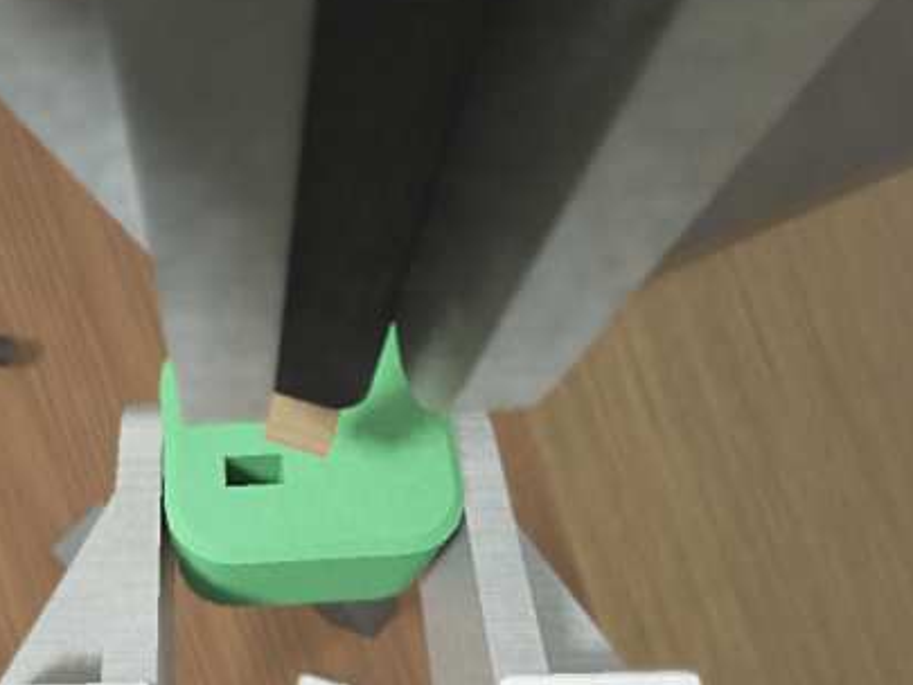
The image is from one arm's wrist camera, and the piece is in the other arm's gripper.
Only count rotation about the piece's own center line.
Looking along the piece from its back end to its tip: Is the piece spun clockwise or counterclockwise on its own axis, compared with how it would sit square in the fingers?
clockwise
